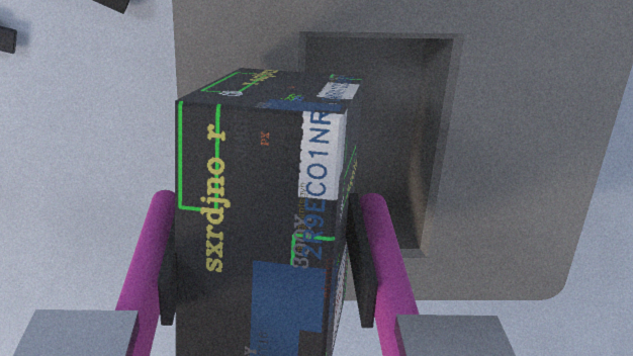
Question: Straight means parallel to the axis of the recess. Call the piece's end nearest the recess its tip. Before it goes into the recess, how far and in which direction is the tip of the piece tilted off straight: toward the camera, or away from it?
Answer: 16° away from the camera
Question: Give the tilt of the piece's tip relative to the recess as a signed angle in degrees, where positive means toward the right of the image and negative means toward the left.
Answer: +10°
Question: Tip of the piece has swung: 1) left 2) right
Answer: 2
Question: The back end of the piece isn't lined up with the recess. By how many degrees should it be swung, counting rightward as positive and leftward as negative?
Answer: +10°
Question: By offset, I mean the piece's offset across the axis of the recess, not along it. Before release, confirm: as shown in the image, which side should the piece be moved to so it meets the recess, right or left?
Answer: Right
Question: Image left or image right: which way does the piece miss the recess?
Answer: Image left
